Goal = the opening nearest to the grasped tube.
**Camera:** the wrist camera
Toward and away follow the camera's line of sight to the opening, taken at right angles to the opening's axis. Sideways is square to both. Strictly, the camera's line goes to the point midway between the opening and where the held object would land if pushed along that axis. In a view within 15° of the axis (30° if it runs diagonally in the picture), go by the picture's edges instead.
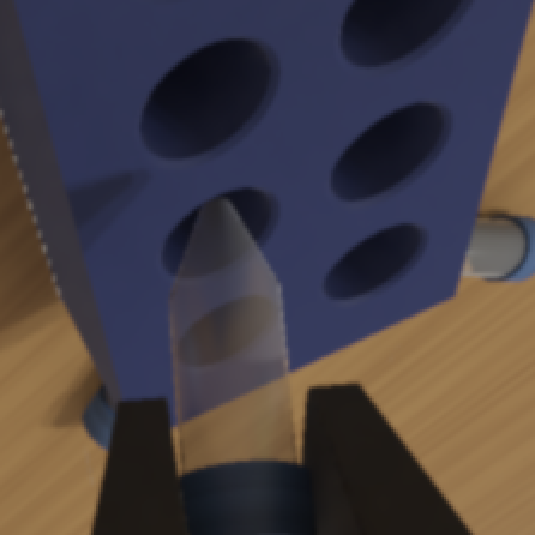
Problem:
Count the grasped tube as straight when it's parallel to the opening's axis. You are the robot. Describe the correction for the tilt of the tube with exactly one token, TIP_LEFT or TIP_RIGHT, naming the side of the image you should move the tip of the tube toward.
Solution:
TIP_LEFT

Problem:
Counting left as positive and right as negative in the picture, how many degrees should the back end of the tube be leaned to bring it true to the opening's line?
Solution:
-22.7°

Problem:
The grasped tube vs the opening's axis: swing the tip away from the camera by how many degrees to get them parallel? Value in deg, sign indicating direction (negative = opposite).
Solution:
2.6

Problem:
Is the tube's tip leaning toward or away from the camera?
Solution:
It's leaning toward the camera.

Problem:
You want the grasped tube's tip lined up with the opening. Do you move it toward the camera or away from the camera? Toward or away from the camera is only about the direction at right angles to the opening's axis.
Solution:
Toward

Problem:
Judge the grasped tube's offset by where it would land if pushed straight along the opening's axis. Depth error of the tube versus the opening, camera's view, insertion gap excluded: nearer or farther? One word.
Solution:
farther

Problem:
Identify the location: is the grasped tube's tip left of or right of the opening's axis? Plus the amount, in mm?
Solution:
Left, 4.7 mm

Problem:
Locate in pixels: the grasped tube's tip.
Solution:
(215, 205)

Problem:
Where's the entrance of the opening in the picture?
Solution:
(208, 106)

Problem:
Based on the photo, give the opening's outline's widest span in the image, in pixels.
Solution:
153 px

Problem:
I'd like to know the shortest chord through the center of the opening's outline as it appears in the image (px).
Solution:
91 px

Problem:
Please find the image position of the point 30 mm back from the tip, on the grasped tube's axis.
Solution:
(238, 467)

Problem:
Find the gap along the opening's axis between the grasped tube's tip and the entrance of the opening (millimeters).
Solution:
8.1 mm

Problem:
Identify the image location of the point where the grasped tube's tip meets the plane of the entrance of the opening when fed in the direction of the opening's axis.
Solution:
(185, 154)
